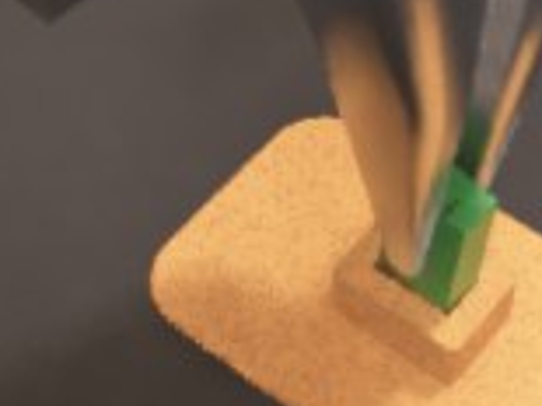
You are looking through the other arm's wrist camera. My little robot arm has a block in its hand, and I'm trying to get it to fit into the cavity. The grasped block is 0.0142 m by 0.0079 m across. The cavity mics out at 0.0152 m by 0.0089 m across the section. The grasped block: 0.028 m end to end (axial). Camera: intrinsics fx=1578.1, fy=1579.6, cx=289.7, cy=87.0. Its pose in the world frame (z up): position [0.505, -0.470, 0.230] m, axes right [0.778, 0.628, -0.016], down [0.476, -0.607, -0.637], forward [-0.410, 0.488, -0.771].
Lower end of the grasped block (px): (427, 269)
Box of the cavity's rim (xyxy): [371, 231, 479, 316]
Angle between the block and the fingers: 8 degrees
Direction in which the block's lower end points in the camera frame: [-0.02, 0.52, 0.85]
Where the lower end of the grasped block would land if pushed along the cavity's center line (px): (426, 274)
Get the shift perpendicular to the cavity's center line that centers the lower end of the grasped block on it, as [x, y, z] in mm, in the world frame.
[-0.3, 0.0, 0.0]
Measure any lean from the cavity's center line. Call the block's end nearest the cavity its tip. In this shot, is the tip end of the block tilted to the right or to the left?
It's tilted to the left.
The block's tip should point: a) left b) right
b
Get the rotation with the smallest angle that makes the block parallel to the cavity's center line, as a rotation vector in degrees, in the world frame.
[-5, -7, 0]
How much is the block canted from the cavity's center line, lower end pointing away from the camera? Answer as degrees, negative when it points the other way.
8
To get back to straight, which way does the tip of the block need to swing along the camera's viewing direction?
Toward the camera
